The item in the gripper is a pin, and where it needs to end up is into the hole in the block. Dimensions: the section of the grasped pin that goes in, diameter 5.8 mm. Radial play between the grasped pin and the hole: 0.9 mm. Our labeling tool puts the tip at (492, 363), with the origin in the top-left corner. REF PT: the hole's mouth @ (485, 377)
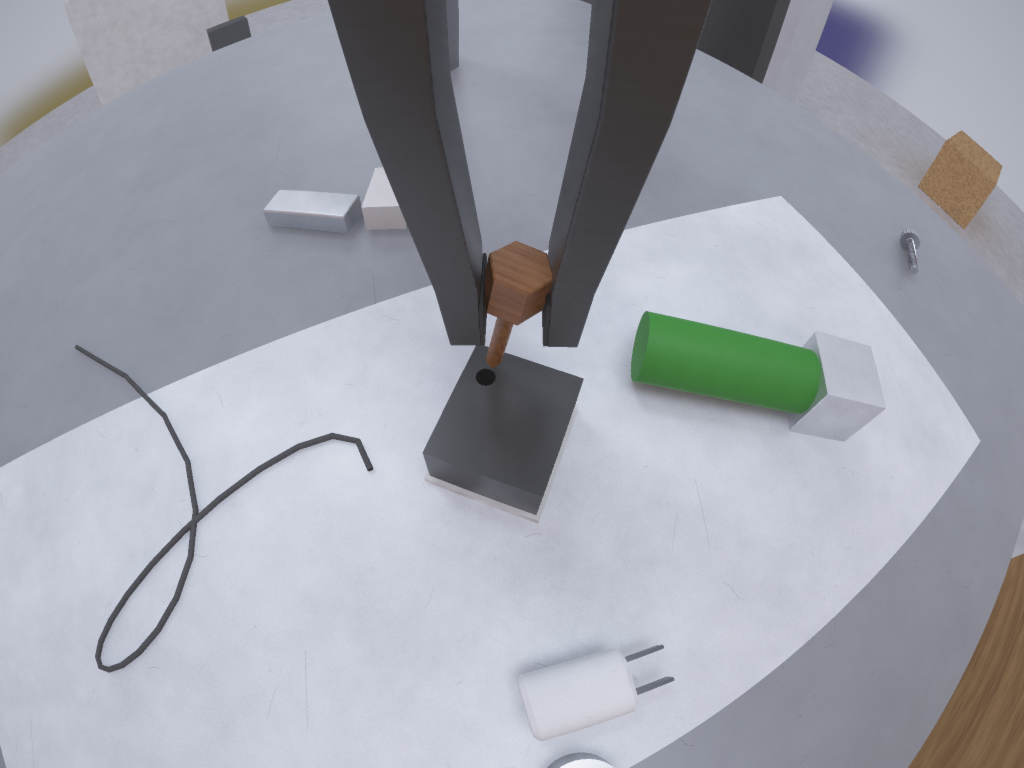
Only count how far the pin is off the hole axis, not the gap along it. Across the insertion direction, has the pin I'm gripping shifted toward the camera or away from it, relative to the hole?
It has shifted away from the camera.
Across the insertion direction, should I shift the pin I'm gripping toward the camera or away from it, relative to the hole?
I should shift it toward the camera.
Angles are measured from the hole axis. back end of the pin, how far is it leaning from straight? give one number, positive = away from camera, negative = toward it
-6°
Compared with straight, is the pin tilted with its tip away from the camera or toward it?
It's tilted with its tip away from the camera.
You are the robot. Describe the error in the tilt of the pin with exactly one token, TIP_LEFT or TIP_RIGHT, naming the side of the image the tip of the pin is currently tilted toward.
TIP_LEFT
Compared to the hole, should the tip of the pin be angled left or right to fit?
Right.
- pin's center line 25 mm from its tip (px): (502, 328)
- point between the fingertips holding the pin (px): (514, 318)
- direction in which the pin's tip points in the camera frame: [-0.17, 0.42, 0.89]
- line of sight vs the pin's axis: 29°
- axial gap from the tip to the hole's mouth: 0.34 cm
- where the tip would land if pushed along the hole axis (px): (492, 368)
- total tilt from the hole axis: 9°
